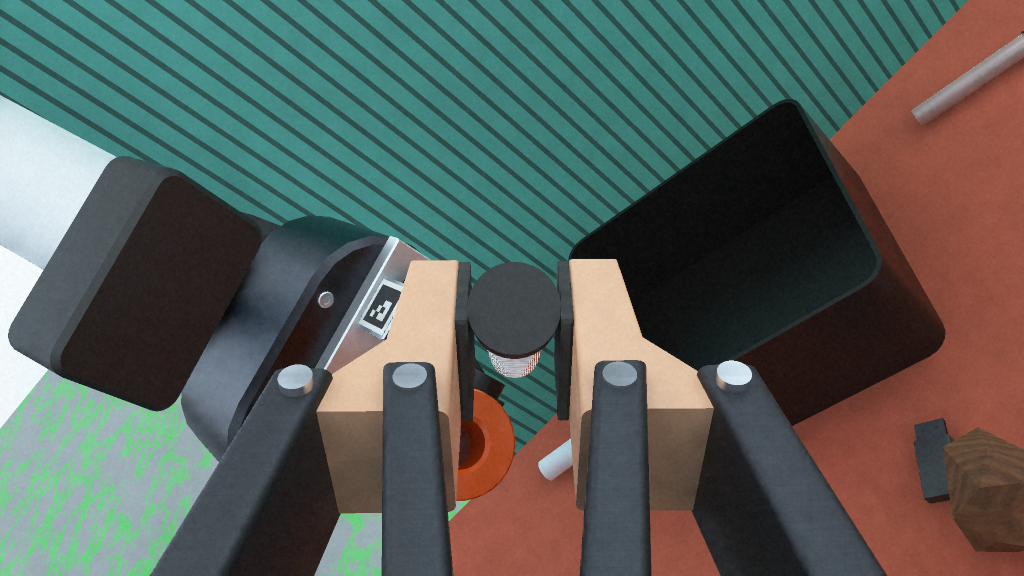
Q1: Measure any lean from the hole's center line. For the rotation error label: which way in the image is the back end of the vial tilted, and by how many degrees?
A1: Left, 9°
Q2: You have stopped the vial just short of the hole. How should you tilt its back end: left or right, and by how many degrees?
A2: Right, 9°
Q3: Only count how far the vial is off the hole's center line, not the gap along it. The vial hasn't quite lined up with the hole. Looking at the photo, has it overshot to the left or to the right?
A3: It has overshot to the right.
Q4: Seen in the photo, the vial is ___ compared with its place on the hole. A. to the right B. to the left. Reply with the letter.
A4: A
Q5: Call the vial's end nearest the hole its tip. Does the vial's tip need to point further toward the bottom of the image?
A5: Yes
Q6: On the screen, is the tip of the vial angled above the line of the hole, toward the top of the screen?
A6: Yes
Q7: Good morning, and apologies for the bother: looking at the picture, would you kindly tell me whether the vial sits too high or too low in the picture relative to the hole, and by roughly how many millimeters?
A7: Too high, by 20.8 mm
